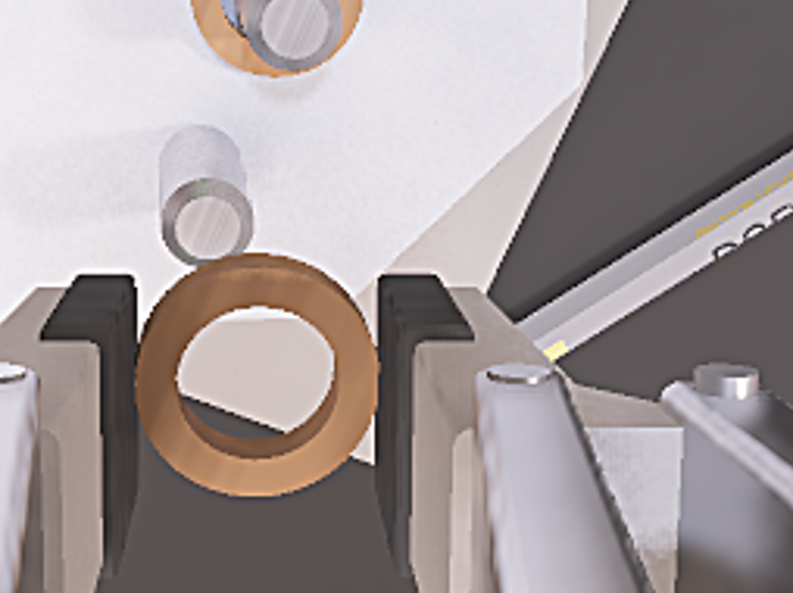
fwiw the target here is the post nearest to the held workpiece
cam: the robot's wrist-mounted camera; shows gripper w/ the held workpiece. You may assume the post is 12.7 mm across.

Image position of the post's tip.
[208, 228]
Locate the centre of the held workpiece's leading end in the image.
[254, 366]
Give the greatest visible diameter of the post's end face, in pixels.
65
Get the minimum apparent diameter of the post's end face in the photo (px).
62
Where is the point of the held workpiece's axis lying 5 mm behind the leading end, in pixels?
[257, 383]
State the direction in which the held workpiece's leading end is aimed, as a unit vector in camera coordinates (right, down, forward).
[-0.06, -0.34, 0.94]
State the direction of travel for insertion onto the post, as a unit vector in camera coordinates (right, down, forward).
[-0.06, -0.34, 0.94]
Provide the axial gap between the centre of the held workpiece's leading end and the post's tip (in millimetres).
49
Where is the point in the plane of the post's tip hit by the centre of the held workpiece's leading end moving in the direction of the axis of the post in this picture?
[232, 236]
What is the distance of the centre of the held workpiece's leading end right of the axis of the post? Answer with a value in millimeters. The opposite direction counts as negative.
3
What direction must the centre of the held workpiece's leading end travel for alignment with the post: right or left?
left
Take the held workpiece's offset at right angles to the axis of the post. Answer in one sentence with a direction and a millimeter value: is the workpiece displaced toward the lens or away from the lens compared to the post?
It is displaced 2 mm away from the lens.
